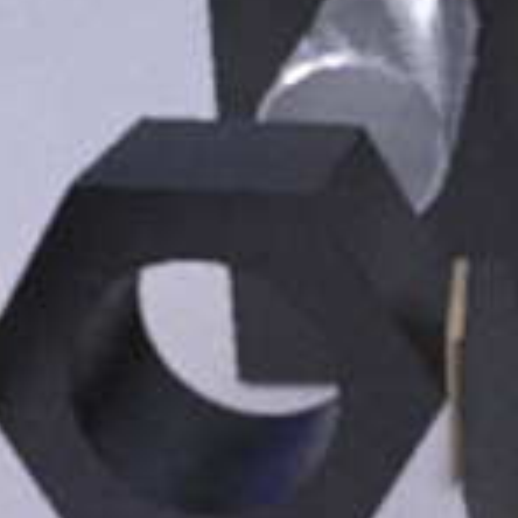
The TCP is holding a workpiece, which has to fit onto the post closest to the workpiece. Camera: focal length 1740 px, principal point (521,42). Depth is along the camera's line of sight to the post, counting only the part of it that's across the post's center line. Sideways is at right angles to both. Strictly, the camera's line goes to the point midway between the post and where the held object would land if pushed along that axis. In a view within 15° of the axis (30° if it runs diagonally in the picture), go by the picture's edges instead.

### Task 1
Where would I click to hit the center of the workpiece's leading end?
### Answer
(260,300)
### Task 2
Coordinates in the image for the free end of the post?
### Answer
(348,151)
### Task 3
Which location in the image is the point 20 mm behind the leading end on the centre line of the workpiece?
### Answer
(203,389)
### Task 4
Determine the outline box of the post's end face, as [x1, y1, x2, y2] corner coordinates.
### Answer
[258, 64, 438, 235]
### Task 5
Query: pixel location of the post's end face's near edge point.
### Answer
(384,72)
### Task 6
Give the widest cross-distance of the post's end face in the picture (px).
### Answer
182 px
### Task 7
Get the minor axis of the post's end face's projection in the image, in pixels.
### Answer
170 px
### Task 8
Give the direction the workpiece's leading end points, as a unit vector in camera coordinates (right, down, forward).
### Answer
[0.11, -0.26, 0.96]
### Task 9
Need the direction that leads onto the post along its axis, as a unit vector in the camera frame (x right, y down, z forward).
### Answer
[0.05, -0.26, 0.96]
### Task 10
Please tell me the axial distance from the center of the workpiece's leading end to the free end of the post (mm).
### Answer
34 mm
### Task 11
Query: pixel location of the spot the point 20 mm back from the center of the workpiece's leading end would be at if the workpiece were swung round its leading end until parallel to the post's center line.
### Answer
(217,391)
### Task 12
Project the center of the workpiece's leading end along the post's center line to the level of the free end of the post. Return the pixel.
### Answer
(314,184)
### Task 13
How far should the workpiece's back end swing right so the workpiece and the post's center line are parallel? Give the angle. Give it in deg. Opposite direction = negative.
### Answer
4
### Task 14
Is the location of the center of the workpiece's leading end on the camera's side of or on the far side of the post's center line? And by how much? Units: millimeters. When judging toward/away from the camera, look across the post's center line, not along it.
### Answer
Far side, 6 mm
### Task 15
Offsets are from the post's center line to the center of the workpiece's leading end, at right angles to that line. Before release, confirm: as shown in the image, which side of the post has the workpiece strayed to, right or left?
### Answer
Left
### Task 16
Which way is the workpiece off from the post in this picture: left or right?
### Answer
left
